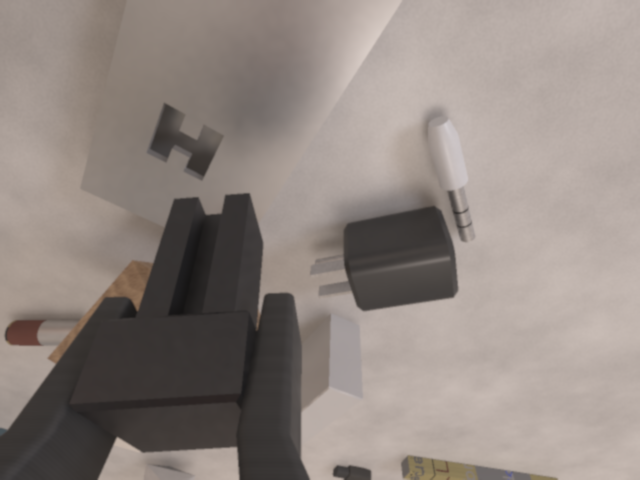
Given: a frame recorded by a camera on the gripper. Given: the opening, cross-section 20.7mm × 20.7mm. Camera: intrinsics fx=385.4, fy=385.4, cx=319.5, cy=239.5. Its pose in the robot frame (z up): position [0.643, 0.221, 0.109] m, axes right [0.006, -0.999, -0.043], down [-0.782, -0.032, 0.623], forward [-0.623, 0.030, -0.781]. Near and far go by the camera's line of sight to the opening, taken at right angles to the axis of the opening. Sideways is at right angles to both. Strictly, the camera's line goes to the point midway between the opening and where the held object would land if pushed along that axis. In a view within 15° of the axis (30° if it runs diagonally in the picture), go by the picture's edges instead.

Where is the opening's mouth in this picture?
(184,144)

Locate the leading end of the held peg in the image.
(221,222)

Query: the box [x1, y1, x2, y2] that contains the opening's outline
[146, 106, 223, 178]

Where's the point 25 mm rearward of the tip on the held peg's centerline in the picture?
(207,298)

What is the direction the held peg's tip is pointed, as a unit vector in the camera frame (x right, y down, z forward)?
[-0.04, -0.74, 0.67]

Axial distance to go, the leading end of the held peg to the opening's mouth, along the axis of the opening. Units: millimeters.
35.2 mm

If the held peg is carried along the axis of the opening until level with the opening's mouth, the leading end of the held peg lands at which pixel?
(246,163)

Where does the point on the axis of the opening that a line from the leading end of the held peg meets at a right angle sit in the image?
(143,200)

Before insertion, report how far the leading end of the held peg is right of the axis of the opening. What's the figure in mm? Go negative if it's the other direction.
20.7

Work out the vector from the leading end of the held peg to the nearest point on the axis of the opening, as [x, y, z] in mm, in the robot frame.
[6.7, 20.5, 0.0]

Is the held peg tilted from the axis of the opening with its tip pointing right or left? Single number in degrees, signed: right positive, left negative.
-9

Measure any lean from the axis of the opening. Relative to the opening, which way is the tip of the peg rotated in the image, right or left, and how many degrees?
Left, 9 degrees

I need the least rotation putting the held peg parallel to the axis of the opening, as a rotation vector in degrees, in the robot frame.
[-5, 10, 0]

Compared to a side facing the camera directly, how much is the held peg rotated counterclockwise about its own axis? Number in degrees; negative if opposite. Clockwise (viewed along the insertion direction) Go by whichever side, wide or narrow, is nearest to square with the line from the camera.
22

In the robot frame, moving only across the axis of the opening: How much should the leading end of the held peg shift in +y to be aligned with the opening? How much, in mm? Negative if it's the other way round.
20.5

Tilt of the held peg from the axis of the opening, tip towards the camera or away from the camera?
towards

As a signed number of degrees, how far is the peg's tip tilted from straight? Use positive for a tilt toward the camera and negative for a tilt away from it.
+5°

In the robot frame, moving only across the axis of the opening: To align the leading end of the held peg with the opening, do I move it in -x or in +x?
+x

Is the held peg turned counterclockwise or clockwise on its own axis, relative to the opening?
counterclockwise

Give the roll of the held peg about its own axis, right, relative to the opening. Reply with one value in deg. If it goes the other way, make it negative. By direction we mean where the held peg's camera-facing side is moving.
-36
